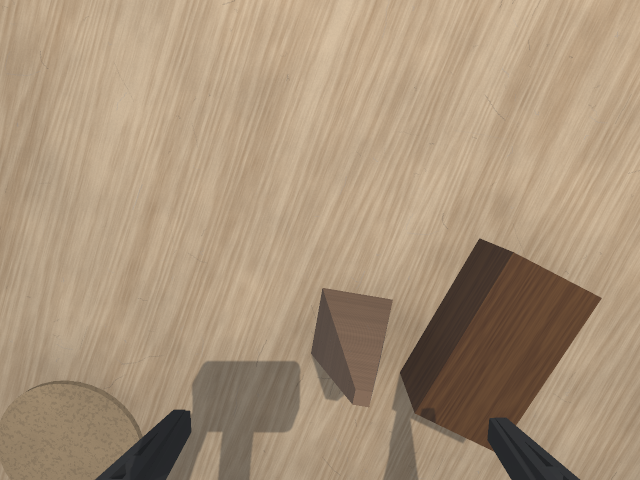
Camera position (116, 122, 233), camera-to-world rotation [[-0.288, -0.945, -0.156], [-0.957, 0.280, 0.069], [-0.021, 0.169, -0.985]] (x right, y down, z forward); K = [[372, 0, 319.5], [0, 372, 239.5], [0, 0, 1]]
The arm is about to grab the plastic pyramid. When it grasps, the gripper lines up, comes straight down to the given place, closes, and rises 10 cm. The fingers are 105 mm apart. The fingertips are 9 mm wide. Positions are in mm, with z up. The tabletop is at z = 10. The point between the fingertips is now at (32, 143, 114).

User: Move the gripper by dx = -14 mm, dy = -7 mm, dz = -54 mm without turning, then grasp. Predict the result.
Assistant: It's held firmly, and lifts cleanly.

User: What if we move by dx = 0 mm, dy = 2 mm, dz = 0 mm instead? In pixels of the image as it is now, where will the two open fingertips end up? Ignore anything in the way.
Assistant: (187, 421) and (483, 429)

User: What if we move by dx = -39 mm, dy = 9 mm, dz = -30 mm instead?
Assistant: (225, 457) and (457, 463)

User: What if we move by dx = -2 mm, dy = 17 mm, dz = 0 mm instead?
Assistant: (148, 438) and (440, 446)
